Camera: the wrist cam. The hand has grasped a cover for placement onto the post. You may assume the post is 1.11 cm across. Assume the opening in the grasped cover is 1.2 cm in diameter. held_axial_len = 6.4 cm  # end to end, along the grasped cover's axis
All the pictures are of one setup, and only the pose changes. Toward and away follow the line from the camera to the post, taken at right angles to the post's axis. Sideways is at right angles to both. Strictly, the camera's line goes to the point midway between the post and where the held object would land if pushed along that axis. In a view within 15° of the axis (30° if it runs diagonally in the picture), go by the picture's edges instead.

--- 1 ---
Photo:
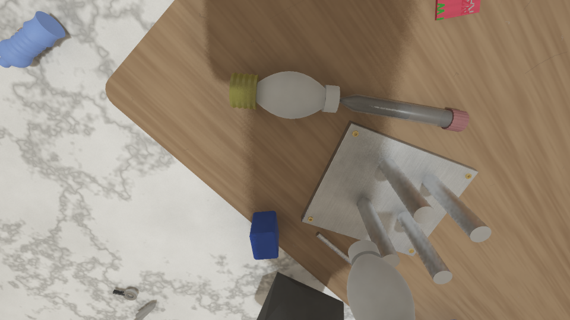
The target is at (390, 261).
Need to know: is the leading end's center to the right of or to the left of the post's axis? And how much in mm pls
Left, 11.8 mm
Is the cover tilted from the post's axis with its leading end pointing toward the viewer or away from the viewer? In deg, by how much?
Toward, 1.1°
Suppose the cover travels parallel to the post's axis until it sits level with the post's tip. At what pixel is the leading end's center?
(361, 247)
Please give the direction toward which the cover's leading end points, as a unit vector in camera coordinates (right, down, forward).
[-0.01, -0.44, 0.90]

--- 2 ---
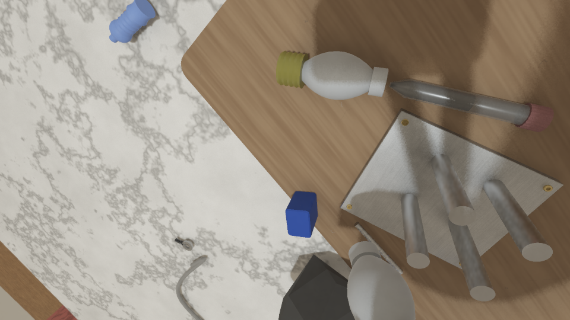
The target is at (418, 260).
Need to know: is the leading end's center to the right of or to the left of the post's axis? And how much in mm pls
Left, 27.6 mm
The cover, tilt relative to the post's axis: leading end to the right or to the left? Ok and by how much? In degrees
Left, 17.5°
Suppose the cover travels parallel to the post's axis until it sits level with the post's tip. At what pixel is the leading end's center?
(363, 248)
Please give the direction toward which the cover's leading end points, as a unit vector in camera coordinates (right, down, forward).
[0.00, -0.43, 0.90]

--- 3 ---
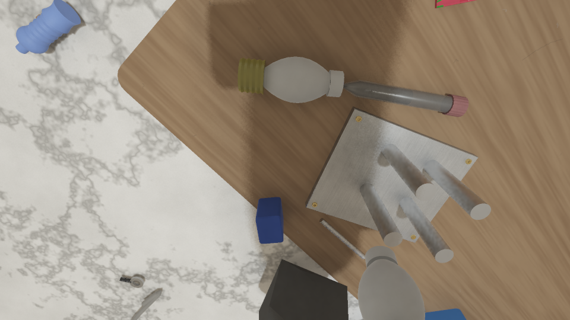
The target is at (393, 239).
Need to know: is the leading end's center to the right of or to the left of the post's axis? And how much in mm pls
Left, 10.9 mm
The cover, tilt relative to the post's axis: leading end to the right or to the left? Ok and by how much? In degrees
Right, 7.1°
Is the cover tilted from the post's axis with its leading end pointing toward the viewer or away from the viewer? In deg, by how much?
Away, 6.3°
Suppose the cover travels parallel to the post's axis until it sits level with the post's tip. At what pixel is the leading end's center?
(373, 241)
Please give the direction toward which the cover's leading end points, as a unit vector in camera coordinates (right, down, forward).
[0.16, -0.37, 0.91]

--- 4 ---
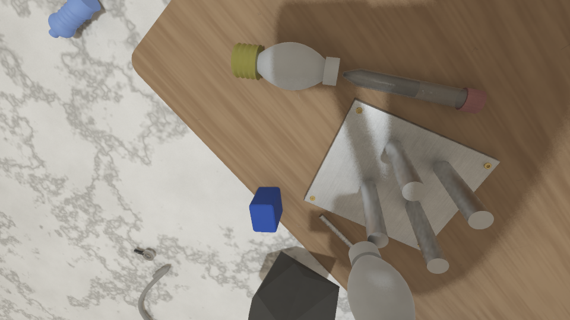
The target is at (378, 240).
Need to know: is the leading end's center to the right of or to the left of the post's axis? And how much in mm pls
Left, 8.7 mm
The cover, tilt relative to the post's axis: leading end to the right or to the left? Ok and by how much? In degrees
Left, 9.9°
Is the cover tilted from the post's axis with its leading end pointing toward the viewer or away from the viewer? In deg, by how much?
Toward, 3.0°
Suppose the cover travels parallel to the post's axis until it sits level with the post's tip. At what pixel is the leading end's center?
(362, 247)
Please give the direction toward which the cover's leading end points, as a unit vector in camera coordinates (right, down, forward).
[0.00, -0.43, 0.90]

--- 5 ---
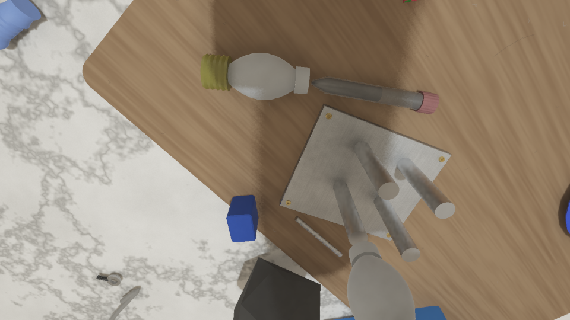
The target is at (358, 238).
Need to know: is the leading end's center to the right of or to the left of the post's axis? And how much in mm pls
0.0 mm
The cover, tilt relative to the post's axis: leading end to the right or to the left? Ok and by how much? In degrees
0.0°
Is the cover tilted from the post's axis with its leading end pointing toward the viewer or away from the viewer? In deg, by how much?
0.0°
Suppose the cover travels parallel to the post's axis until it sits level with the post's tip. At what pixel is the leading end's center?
(358, 238)
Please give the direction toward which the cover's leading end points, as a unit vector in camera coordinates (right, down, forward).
[0.00, -0.43, 0.90]

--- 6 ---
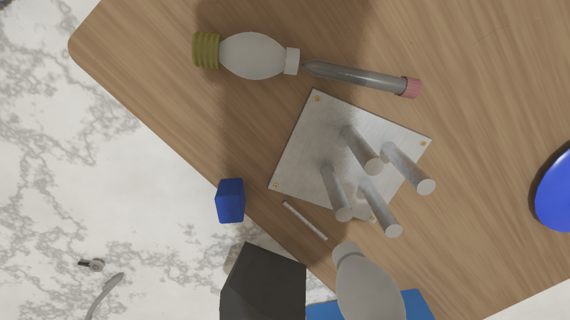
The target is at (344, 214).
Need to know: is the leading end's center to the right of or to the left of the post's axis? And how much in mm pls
Left, 6.7 mm
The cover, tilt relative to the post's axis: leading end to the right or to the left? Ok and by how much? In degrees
Left, 6.3°
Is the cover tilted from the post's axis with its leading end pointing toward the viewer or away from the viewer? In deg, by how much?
Toward, 3.0°
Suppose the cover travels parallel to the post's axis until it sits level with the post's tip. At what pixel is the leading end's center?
(336, 225)
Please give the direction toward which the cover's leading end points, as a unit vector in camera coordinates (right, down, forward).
[-0.17, -0.43, 0.89]
